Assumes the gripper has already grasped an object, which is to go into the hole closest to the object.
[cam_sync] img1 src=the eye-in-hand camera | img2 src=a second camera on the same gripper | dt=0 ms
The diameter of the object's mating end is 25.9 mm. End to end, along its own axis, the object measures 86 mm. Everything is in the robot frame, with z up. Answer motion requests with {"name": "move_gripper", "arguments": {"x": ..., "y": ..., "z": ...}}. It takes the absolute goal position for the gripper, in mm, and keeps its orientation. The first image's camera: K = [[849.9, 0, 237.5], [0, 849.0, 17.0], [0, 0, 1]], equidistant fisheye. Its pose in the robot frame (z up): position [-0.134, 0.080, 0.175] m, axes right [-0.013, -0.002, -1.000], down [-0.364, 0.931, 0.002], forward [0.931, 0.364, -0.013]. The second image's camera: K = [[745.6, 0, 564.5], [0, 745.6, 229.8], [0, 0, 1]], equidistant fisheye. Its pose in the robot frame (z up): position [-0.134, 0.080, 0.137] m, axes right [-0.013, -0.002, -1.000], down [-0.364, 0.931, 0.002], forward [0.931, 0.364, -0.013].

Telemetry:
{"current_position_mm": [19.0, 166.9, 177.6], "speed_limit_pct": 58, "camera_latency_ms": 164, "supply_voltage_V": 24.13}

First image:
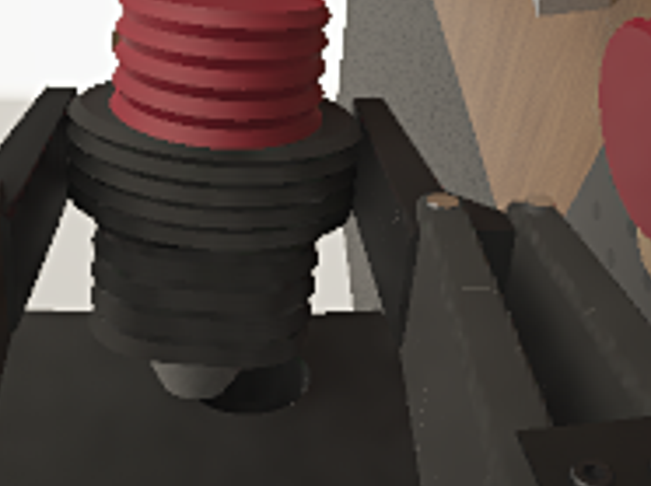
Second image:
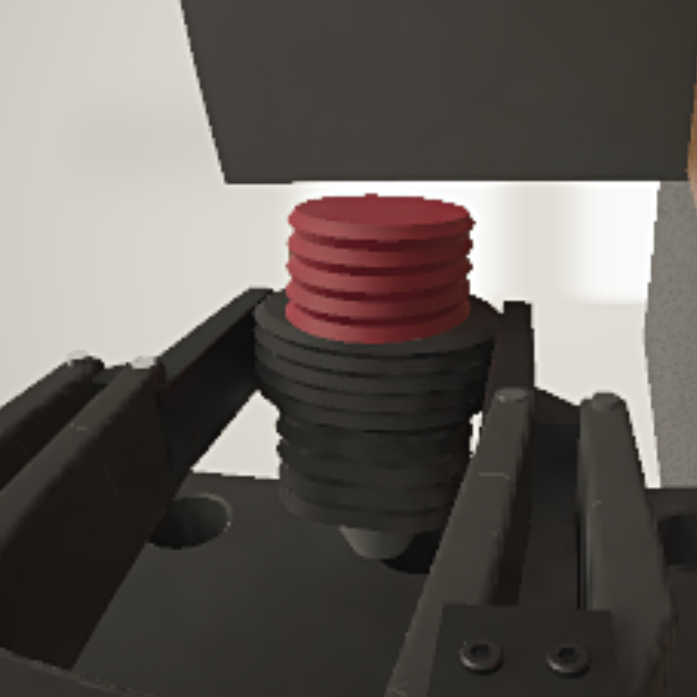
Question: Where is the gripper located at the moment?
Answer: [19.0, 166.9, 177.6]
